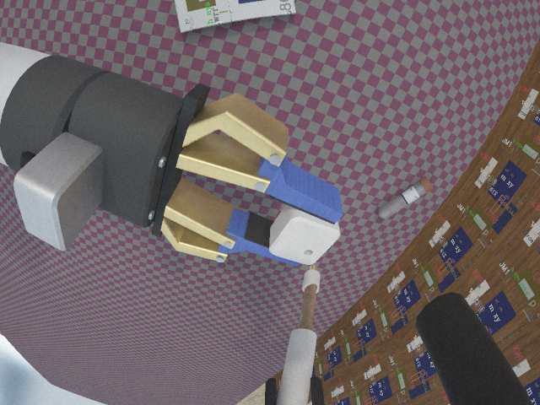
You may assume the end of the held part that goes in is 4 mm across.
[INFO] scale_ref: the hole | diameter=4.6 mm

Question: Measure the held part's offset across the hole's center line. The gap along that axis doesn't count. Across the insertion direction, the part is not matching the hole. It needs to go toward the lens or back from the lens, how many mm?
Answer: Toward the lens, 3 mm.
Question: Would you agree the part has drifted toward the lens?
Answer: No
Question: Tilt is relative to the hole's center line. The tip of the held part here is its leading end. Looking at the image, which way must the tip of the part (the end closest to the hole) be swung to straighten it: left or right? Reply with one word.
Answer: left
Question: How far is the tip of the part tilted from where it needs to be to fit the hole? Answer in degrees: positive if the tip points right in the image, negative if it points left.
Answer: +8°
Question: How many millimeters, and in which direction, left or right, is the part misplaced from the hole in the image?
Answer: 2 mm, right
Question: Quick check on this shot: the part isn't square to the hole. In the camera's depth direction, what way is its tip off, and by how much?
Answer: Away from the camera, 12°
